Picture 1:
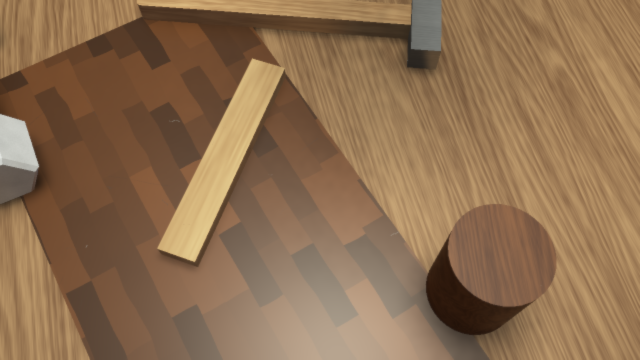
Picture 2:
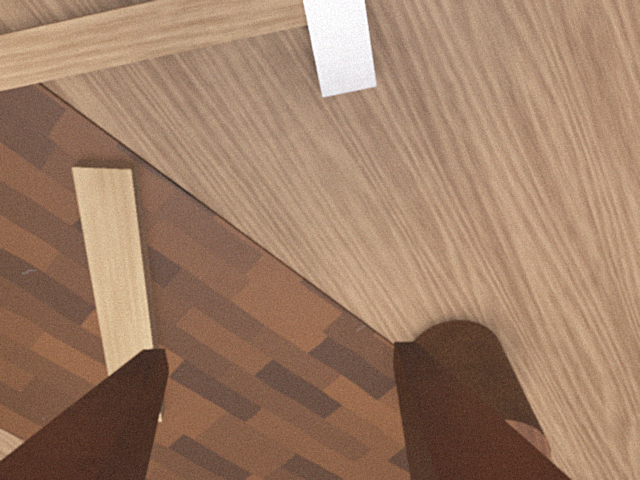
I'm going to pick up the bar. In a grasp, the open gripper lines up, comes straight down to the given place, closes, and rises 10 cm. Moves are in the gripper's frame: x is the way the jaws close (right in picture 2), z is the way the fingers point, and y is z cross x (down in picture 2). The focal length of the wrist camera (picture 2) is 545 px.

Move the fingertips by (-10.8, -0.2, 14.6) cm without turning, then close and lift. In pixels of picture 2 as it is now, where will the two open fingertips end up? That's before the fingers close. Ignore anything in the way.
(15, 165) and (138, 162)

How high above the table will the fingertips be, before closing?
0.8 cm

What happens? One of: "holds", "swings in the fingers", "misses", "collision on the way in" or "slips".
holds

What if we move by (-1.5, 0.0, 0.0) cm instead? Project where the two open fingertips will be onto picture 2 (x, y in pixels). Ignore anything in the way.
(112, 360) and (338, 354)

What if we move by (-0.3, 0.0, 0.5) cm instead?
(160, 347) and (380, 340)
